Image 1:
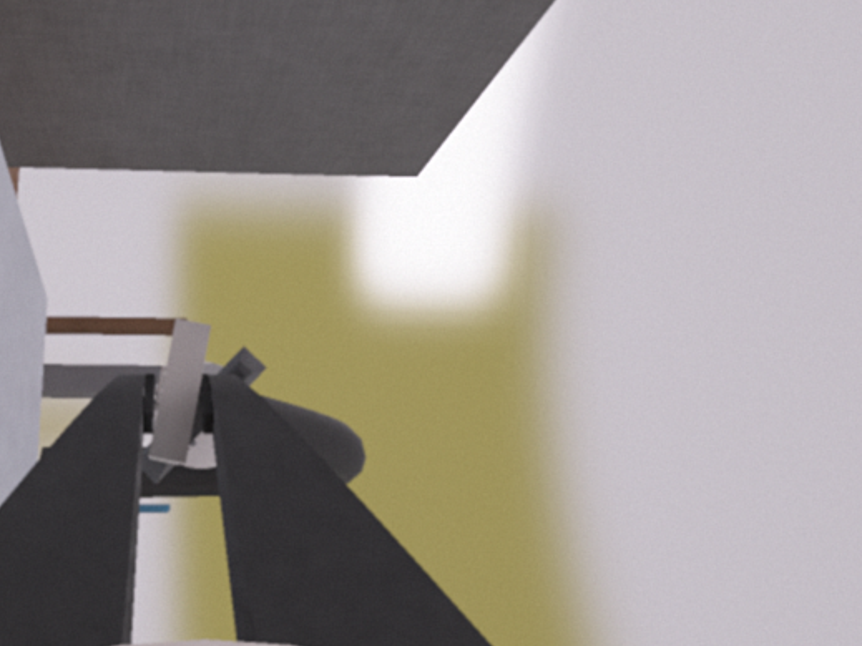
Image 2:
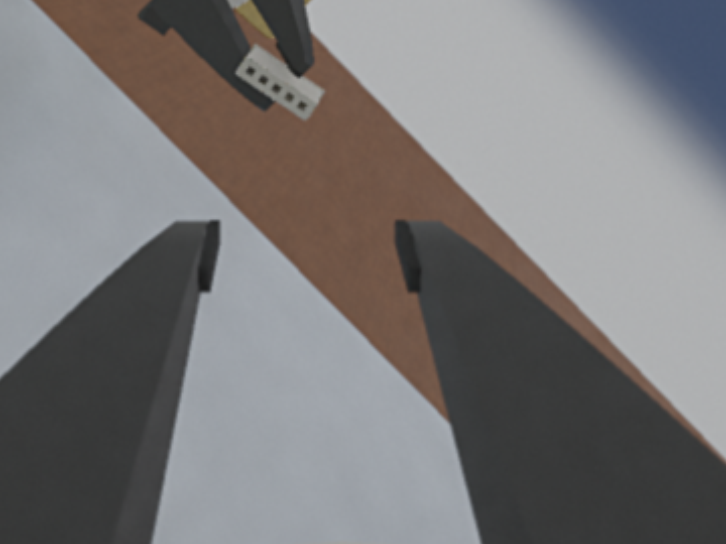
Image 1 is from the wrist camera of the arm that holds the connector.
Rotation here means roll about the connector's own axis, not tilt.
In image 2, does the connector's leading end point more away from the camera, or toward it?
toward

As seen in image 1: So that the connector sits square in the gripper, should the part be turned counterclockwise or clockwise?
counterclockwise

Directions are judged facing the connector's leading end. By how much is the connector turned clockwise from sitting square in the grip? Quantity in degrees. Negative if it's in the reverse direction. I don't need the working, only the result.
-11

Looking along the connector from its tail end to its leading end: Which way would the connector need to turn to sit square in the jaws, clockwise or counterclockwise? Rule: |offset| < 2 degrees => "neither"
counterclockwise

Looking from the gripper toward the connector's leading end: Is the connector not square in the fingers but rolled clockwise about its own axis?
yes

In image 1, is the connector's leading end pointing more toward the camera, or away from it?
away
